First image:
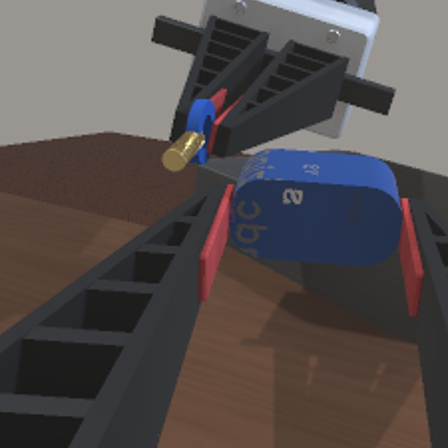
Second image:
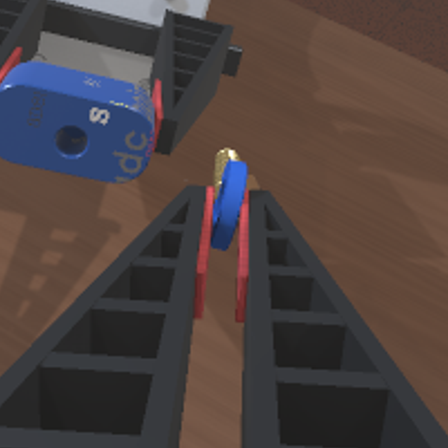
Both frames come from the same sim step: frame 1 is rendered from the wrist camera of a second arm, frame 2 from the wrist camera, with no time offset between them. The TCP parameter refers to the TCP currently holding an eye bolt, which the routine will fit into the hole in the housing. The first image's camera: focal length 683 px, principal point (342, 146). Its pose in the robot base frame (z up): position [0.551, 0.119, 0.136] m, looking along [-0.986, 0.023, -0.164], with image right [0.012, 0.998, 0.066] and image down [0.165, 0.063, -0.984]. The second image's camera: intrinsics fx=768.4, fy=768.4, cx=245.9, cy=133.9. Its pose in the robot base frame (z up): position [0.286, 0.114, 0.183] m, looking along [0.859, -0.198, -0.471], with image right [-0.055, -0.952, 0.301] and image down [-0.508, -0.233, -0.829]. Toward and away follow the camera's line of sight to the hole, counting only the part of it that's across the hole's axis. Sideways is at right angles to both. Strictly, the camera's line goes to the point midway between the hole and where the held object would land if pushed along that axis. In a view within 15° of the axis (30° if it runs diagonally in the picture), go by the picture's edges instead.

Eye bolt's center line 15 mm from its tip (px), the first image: (194, 138)
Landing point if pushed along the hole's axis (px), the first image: (170, 164)
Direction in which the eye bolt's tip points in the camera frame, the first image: [-0.08, 0.32, -0.94]
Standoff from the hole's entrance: 2.3 mm
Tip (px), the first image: (173, 160)
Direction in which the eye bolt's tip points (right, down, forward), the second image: [-0.02, -0.34, 0.94]
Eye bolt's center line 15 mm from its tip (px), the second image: (227, 192)
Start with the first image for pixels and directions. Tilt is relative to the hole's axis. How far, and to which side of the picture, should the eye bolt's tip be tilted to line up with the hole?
5° to the right
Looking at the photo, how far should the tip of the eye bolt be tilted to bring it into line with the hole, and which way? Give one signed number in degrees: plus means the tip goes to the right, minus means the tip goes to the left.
5°
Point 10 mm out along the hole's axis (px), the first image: (317, 175)
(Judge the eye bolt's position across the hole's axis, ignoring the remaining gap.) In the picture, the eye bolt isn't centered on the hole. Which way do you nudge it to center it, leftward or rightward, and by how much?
Rightward, 29.9 mm
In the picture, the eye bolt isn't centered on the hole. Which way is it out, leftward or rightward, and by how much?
Leftward, 29.9 mm
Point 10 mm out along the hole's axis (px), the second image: (65, 161)
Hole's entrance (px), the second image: (71, 142)
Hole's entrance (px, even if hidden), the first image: (315, 194)
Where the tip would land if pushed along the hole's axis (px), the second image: (226, 155)
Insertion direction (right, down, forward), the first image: [0.00, 0.35, -0.94]
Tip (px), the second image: (227, 160)
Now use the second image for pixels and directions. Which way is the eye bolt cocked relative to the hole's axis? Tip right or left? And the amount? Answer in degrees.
5 degrees right
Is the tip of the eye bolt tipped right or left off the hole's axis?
Right
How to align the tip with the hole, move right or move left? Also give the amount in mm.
30.1 mm left
